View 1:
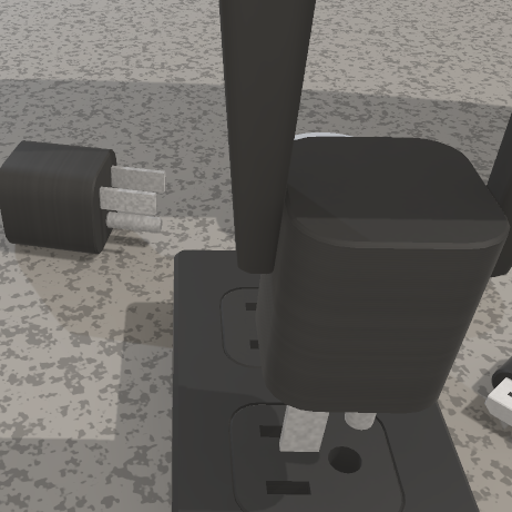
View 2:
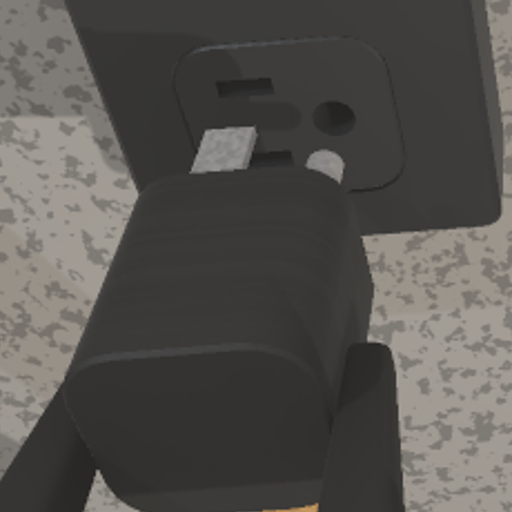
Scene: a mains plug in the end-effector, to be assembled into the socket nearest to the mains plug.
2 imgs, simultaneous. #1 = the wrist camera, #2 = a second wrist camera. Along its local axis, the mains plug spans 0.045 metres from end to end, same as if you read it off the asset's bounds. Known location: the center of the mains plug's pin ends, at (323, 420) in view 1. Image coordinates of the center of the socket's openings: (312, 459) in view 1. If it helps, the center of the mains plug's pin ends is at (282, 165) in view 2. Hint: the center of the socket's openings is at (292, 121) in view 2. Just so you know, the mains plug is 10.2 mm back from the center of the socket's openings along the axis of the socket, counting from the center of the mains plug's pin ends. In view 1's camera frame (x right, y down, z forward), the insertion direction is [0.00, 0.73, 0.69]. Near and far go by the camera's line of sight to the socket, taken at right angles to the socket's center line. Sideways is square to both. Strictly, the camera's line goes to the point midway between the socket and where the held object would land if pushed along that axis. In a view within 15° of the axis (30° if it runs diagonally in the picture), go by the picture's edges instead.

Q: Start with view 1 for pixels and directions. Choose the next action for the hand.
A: It's lined up and straight, so guide it straight in.
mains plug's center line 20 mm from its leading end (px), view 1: (346, 333)
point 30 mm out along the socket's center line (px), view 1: (344, 334)
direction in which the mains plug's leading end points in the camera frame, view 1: [0.00, 0.72, 0.69]
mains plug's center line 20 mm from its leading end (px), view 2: (254, 270)
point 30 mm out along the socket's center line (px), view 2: (252, 270)
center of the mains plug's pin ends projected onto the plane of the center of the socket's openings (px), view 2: (294, 120)
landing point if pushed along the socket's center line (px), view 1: (314, 457)
